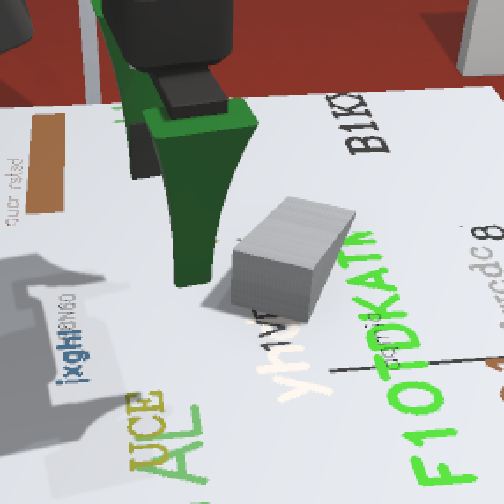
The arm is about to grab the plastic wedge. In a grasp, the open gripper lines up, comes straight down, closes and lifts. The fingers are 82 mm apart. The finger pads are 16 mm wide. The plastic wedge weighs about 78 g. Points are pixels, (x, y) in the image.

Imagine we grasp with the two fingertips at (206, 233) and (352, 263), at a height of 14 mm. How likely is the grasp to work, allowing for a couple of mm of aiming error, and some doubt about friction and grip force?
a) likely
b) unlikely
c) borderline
a
